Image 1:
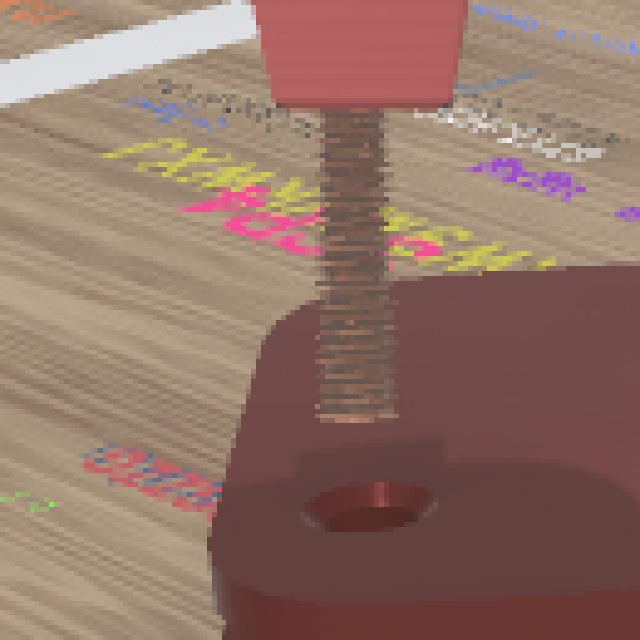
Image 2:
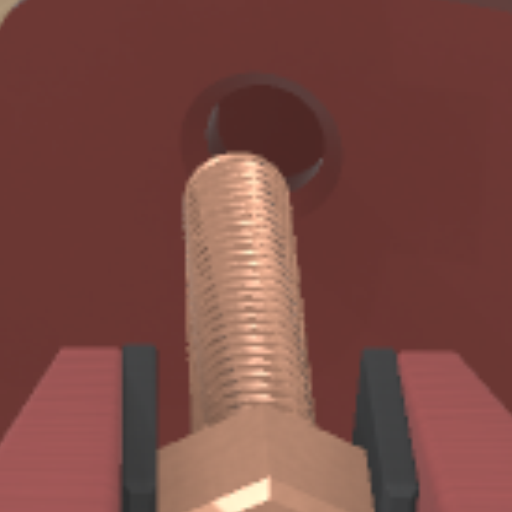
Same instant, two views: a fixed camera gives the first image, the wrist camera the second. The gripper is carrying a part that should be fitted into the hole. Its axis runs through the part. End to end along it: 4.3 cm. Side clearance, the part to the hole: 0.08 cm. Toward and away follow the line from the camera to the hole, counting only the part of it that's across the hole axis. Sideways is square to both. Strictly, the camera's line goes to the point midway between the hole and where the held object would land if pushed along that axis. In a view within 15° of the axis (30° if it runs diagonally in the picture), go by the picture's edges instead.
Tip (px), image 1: (357, 419)
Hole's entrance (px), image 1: (369, 507)
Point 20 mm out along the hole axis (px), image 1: (348, 305)
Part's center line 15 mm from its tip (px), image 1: (354, 257)
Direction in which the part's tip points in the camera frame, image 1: [0.00, 0.98, 0.21]
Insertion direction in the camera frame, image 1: [0.06, 0.89, 0.46]
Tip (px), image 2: (236, 195)
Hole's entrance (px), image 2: (260, 150)
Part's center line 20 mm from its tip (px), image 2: (247, 350)
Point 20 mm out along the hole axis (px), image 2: (200, 267)
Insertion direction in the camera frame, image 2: [0.26, -0.53, 0.81]
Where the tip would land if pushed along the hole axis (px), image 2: (260, 146)
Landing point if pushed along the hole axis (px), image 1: (366, 507)
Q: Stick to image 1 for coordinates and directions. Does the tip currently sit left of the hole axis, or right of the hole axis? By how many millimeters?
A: Left, 0.3 mm
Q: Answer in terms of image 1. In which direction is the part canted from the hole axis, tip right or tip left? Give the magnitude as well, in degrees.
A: Left, 5°
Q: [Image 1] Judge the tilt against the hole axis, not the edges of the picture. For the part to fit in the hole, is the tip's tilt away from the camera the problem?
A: No
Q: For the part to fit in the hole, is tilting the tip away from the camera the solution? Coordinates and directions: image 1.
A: Yes
